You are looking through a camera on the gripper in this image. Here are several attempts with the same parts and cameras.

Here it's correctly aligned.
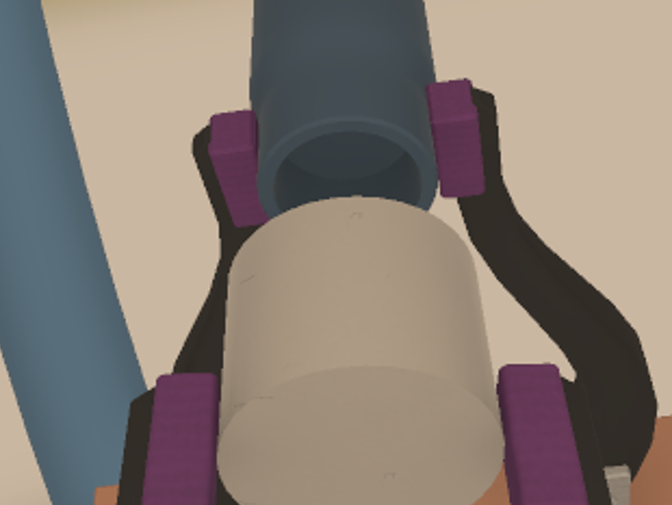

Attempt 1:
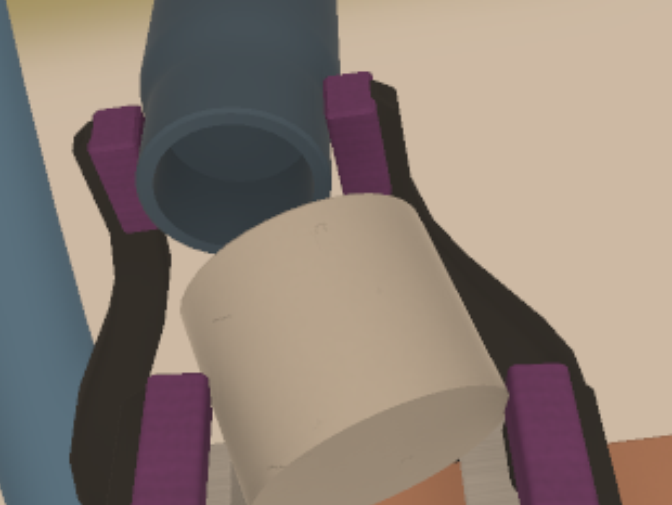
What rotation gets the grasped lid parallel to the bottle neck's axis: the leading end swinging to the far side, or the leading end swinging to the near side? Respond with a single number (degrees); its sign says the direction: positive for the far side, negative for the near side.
17

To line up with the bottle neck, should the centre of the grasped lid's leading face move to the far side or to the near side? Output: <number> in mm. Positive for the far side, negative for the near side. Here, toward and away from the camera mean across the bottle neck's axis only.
-2.9

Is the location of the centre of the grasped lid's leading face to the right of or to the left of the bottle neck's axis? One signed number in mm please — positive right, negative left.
7.9

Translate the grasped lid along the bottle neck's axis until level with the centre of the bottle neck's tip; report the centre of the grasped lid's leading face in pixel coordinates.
[302, 208]

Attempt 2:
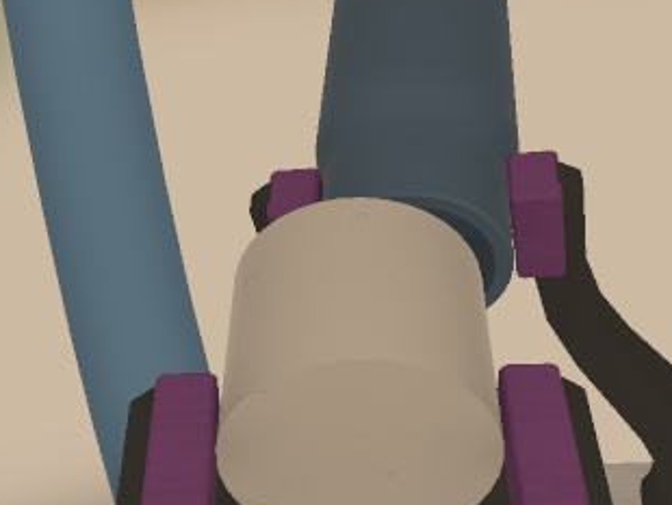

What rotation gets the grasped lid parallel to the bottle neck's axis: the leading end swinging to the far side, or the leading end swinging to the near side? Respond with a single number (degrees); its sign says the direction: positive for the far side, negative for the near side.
-2

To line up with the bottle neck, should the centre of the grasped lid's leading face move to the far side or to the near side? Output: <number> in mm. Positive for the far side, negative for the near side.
-2.2

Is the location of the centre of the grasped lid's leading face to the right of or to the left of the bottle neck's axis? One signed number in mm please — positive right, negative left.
-6.2

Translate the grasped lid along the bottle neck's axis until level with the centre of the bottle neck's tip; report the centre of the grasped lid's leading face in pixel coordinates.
[359, 276]
